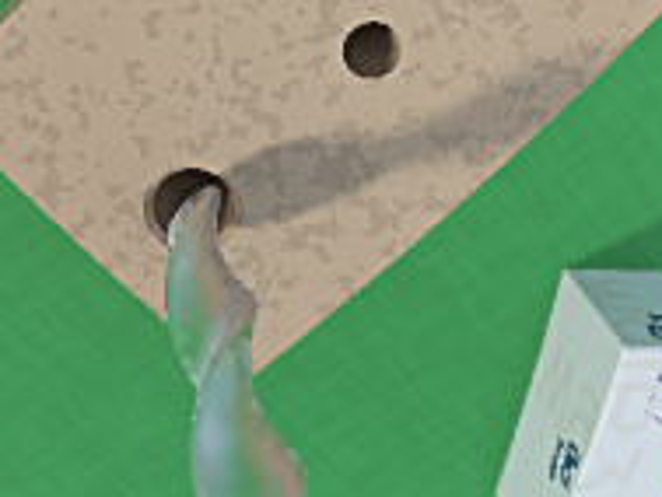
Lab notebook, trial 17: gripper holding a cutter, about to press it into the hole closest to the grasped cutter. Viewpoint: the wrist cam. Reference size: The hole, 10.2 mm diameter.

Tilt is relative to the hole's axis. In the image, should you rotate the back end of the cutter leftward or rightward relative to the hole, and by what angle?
Leftward, 6°
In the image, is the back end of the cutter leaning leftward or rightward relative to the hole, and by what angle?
Rightward, 6°
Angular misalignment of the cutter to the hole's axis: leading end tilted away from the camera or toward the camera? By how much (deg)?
toward, 10°
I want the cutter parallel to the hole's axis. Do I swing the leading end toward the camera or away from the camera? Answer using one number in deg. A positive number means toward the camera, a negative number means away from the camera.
-10
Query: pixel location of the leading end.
(193, 217)
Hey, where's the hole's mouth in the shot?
(193, 209)
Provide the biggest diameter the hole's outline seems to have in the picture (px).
84 px
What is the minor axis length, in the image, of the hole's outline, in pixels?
75 px
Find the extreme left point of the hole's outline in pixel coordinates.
(151, 209)
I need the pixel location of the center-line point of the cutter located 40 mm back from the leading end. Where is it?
(245, 461)
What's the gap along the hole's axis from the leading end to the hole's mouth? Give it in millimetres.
2.5 mm
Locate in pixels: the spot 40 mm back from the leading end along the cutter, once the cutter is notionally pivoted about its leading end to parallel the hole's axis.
(198, 408)
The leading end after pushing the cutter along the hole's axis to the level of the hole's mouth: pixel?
(193, 209)
